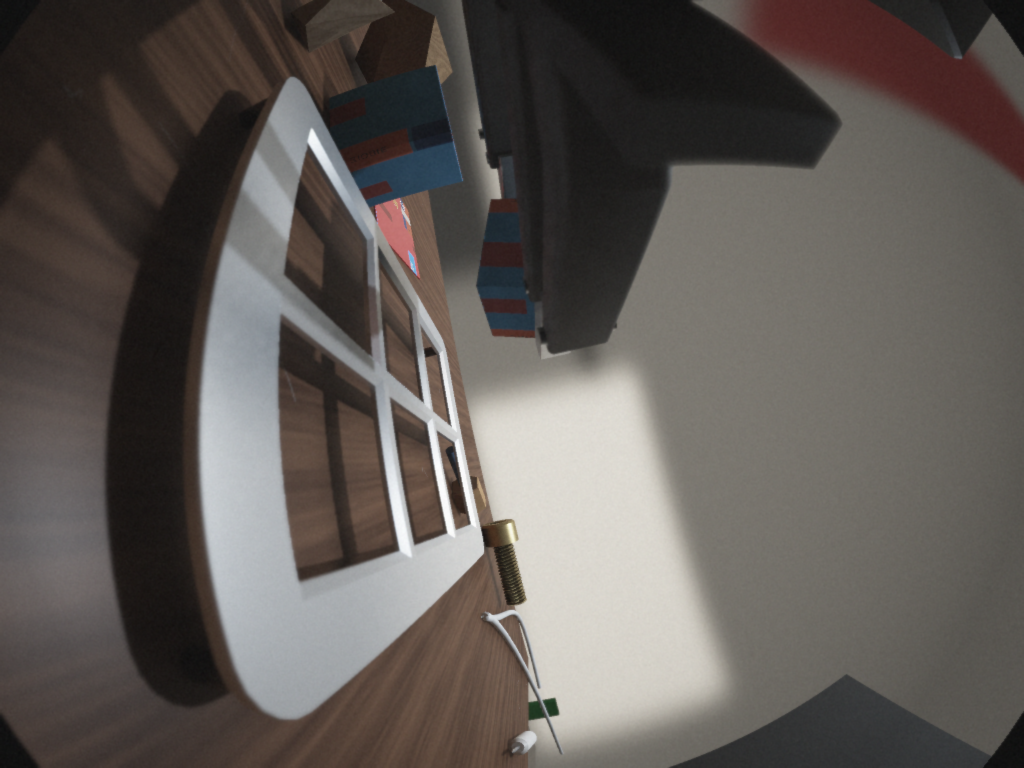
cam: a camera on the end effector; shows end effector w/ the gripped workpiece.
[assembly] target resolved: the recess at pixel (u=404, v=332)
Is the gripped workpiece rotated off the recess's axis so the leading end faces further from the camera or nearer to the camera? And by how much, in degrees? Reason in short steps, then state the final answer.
If it were straight, the gripped workpiece would be seen about 91° from end-on
It's seen about 80° from end-on
Its back end leans 91 - 80 = 11° nearer to the camera, so its leading end points further from the camera
Answer: further, 11°
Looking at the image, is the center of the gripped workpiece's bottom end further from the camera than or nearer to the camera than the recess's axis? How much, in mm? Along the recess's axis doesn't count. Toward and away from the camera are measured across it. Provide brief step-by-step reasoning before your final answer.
Leading end at [491, 269], recess at [404, 332]
Gap along the axis ≈ 32.4 mm
Pushed straight in, it lands at [408, 290]
Its miss has a component of 13.6 px further from the camera
Scale that way ≈ 0.63 px/mm
Offset = 13.6 / 0.63 = 21.6 mm
Answer: further, 21.6 mm
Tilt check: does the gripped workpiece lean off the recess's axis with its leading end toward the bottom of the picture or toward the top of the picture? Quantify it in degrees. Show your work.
Leading end at [491, 269]
10 mm back along its center line: [518, 270]
If it were straight, that would be at [517, 264]
The difference has a component of 6.5 px toward the bottom of the picture
At about 2.65 px/mm, that's 6.5 / 2.65 = 2.5 mm
Its back end leans asin(2.5 / 10) = 14° that way, so its leading end points toward the top of the picture
Answer: up, 14°
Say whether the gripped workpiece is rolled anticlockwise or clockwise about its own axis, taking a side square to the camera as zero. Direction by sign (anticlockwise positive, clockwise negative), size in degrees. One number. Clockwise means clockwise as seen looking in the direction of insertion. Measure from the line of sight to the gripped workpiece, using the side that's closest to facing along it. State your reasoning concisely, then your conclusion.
Across its leading end, its midline runs from [485, 314] to [496, 231]
Square to the camera, that would run from [490, 319] to [492, 220]
So it's rolled about 34° clockwise
Answer: -34
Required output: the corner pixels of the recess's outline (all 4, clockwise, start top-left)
[380, 252], [415, 310], [428, 403], [388, 366]
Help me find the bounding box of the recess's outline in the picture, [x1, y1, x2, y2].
[380, 252, 428, 403]
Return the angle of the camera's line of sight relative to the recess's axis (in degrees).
76°
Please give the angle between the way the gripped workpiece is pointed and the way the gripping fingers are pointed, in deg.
89°
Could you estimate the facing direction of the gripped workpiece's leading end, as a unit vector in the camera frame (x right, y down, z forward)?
[-0.99, -0.06, 0.11]
